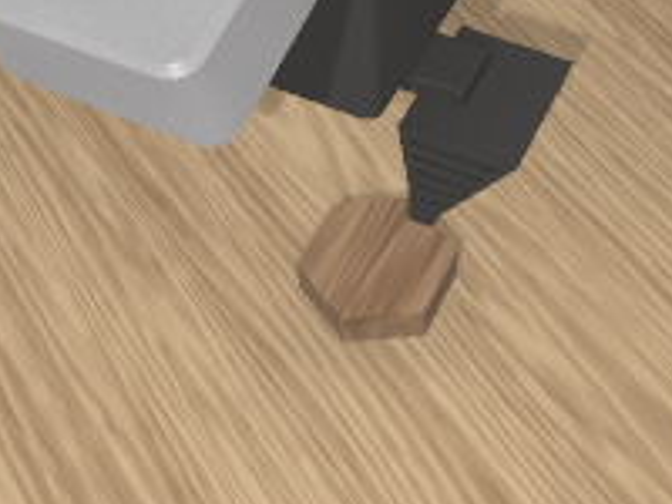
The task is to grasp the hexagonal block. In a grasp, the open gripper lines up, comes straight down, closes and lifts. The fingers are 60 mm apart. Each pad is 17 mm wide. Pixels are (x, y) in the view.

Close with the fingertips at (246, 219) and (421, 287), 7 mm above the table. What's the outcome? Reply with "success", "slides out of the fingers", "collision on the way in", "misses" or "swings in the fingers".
collision on the way in
